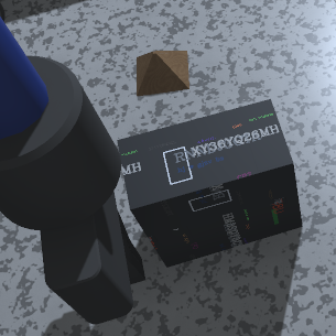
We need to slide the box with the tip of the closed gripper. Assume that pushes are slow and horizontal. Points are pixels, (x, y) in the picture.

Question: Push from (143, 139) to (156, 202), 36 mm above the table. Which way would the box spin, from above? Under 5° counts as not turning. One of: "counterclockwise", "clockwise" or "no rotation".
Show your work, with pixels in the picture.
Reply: In the picture, it goes mostly down.
The center of mass is at (216, 186). Projected to the push's height, it's at (219, 193).
The push's line passes left of the center of mass.
Pushing down, left of the center of mass, turns it counterclockwise.
Answer: counterclockwise
